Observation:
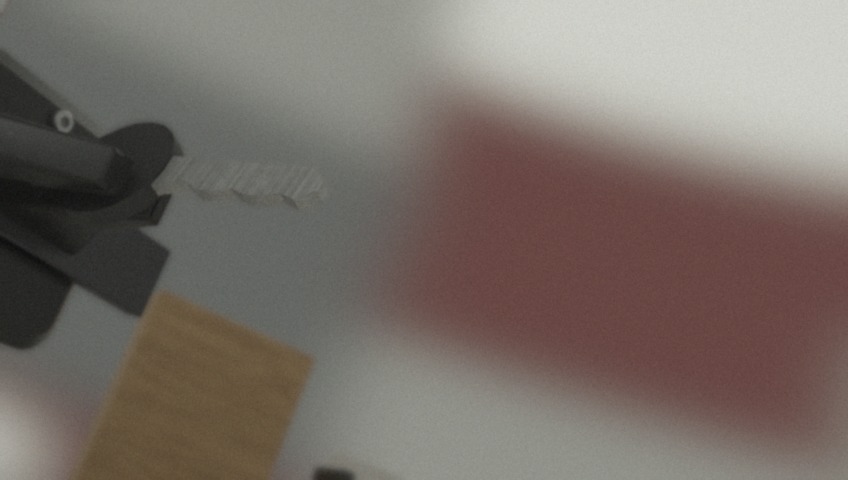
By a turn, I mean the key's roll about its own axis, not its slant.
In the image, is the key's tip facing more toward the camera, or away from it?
toward
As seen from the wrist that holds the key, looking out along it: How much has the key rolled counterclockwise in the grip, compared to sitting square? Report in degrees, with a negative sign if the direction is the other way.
17
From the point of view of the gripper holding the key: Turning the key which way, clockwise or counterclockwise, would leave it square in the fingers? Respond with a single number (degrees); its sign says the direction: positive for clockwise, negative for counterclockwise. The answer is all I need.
17
